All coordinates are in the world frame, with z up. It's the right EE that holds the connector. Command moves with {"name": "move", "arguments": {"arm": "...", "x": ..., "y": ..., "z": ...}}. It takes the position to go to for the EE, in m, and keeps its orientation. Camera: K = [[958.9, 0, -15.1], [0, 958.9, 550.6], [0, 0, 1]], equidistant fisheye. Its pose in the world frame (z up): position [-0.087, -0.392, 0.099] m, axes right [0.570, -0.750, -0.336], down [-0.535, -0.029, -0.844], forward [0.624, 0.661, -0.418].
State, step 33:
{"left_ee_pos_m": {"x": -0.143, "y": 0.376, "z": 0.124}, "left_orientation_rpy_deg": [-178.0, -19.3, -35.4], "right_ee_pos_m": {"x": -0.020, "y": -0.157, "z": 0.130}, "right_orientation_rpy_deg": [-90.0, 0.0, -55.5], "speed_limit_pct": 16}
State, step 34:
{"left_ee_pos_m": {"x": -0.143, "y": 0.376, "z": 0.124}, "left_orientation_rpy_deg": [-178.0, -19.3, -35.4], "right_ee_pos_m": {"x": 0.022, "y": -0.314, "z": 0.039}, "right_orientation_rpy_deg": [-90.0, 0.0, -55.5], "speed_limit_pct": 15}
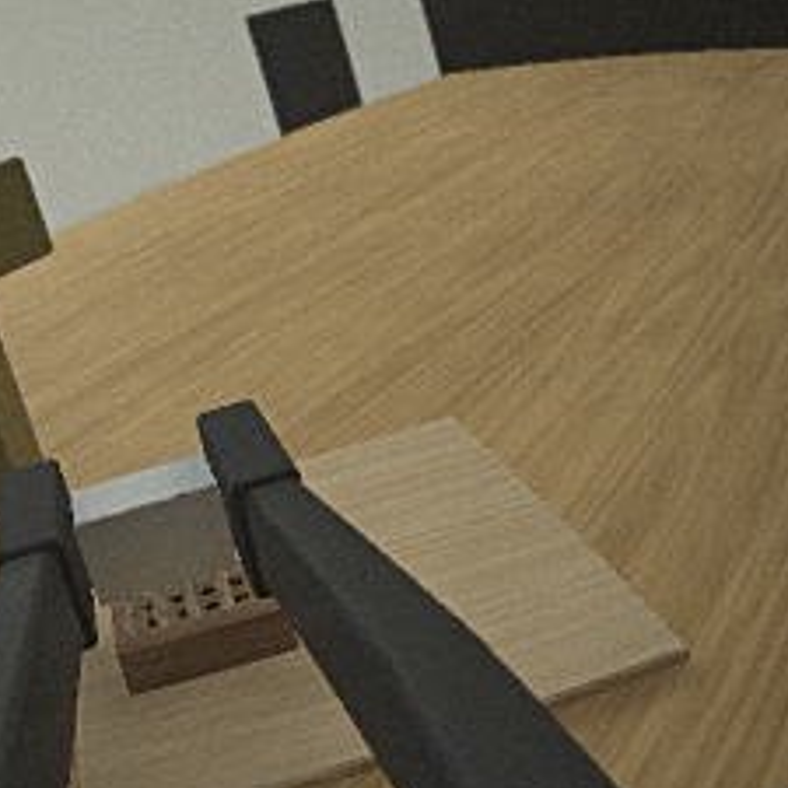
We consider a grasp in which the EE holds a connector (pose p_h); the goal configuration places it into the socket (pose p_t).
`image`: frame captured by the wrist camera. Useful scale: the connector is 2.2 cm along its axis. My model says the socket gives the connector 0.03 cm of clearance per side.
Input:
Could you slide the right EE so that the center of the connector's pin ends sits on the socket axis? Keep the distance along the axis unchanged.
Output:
{"name": "move", "arguments": {"arm": "right", "x": 0.035, "y": -0.309, "z": 0.039}}
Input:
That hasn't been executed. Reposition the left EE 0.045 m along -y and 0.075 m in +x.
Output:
{"name": "move", "arguments": {"arm": "left", "x": -0.068, "y": 0.331, "z": 0.124}}
